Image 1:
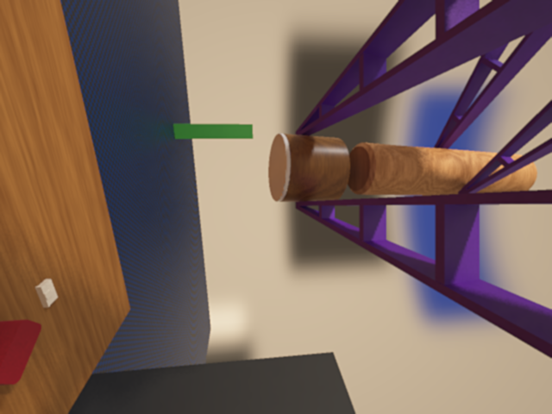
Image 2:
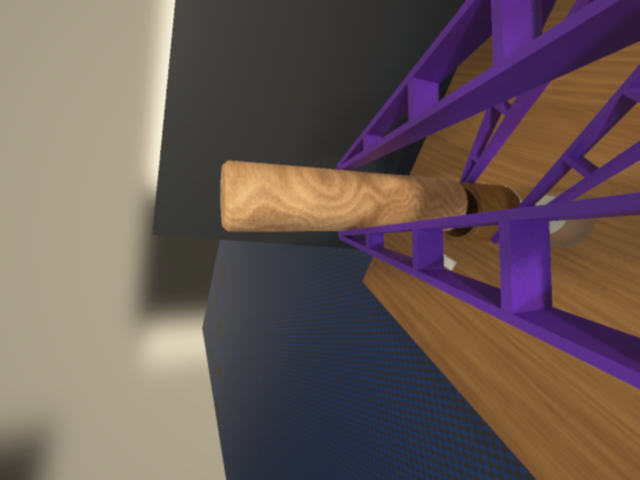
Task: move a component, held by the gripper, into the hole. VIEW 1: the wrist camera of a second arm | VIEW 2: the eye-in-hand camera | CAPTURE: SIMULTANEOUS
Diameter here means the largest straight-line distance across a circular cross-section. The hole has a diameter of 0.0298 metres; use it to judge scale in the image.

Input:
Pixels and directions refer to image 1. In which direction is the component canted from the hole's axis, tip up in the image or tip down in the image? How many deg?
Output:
0.0°
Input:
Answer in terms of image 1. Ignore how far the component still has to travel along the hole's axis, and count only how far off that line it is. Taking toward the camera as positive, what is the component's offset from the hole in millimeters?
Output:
6 mm
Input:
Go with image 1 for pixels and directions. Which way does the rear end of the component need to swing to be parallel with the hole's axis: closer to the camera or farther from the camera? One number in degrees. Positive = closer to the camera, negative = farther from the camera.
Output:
0.0
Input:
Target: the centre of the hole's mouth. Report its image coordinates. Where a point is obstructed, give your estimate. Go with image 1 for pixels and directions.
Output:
(333, 170)
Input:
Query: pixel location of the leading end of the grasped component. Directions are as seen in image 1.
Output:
(356, 168)
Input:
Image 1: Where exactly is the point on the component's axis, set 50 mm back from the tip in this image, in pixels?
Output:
(427, 172)
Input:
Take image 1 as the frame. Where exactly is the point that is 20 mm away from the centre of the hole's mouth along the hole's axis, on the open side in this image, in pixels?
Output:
(363, 171)
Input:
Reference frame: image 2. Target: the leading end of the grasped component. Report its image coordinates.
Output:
(448, 205)
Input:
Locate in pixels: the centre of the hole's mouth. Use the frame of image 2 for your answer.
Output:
(456, 212)
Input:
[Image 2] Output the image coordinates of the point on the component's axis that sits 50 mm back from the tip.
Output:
(374, 202)
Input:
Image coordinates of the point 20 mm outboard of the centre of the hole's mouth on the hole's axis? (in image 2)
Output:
(430, 211)
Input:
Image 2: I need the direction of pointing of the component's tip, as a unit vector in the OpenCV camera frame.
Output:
[0.92, -0.01, 0.39]
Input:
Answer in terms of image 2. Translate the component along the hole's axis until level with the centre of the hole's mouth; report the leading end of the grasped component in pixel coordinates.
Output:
(463, 205)
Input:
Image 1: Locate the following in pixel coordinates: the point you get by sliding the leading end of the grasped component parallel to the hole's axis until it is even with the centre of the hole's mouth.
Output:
(338, 168)
